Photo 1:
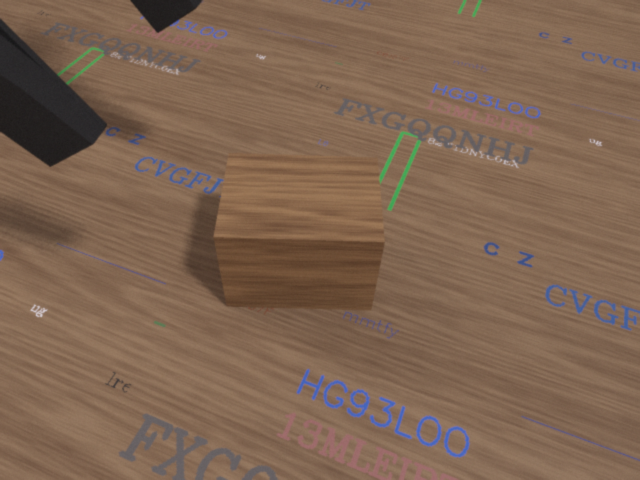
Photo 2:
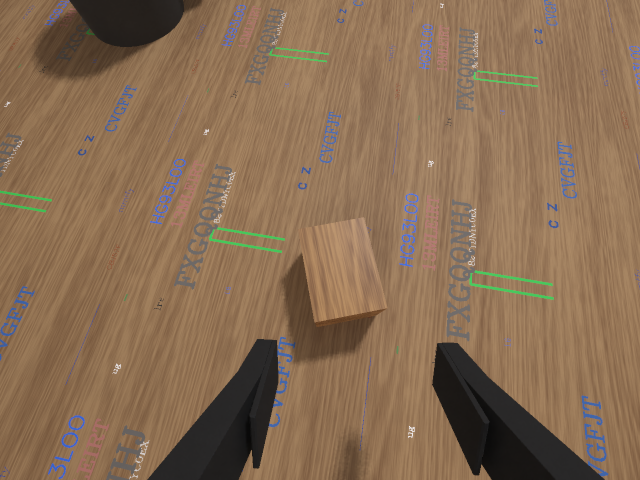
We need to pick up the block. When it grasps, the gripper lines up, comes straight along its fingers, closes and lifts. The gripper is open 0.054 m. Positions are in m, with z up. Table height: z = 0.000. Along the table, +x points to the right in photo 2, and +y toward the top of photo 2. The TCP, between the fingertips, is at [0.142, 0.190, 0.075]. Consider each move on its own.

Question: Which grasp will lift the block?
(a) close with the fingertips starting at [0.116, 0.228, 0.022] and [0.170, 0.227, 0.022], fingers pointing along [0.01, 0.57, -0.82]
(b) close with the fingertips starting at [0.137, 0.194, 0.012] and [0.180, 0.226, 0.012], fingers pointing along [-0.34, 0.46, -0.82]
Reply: (a)

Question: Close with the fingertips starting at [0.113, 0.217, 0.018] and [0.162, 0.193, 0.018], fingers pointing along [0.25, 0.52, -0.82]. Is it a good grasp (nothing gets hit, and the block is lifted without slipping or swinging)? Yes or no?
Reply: No

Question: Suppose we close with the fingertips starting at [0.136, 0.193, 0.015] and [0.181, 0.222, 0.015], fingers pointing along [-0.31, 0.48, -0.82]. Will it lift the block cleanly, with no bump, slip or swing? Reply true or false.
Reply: false

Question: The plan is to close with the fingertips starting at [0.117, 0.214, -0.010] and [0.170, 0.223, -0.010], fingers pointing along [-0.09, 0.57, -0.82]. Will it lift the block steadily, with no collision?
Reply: No.

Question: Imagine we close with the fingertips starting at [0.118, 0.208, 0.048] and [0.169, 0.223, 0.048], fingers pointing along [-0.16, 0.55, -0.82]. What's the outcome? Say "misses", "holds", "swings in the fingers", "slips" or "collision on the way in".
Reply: misses

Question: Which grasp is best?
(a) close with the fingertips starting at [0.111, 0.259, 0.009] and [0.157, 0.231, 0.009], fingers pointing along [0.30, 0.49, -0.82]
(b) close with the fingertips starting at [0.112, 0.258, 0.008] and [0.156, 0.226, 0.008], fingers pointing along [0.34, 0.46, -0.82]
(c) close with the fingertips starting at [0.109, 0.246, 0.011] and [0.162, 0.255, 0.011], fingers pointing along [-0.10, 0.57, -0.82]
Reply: (c)

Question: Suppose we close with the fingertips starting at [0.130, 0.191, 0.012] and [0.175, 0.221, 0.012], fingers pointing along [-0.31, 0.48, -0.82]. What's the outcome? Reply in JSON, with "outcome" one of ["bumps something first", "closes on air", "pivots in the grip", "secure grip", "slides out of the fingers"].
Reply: {"outcome": "slides out of the fingers"}
